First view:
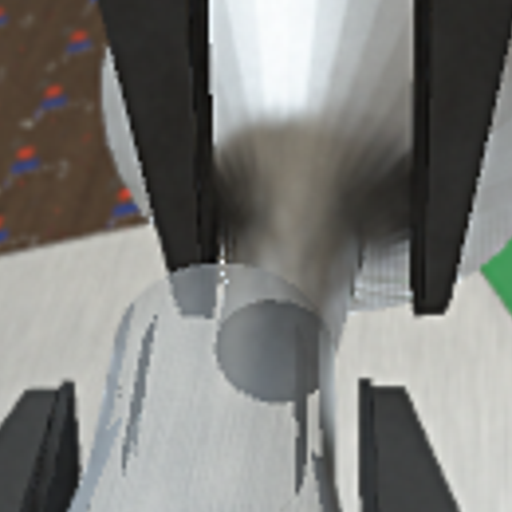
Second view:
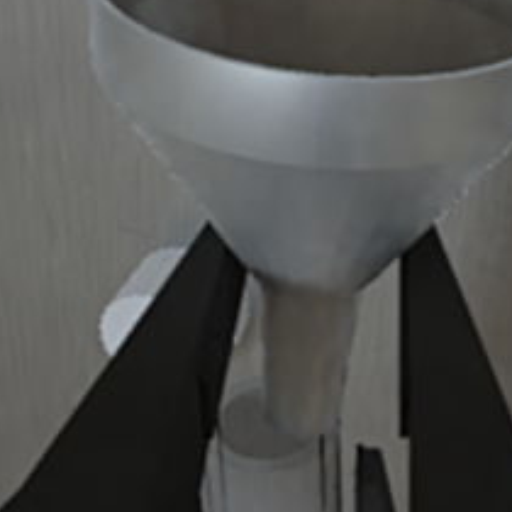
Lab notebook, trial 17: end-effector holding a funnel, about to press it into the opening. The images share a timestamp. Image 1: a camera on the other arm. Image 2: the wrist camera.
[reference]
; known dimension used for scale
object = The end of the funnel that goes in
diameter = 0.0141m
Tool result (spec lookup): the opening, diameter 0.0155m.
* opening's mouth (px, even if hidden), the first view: (224, 360)
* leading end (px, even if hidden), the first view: (274, 352)
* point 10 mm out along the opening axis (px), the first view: (229, 307)
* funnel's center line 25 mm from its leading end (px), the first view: (302, 232)
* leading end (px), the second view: (301, 411)
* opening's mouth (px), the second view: (270, 420)
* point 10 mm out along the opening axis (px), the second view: (267, 367)
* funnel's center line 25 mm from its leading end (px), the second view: (312, 270)
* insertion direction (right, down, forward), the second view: [-0.03, 0.88, 0.47]
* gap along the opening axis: 1.6 mm
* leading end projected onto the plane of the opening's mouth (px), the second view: (302, 419)
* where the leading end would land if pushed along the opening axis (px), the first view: (274, 361)
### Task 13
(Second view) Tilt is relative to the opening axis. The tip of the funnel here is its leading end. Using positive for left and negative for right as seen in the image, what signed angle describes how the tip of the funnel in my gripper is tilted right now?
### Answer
5°
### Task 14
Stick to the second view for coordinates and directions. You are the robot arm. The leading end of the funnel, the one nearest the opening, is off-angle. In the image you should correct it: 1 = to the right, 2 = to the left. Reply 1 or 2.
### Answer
1
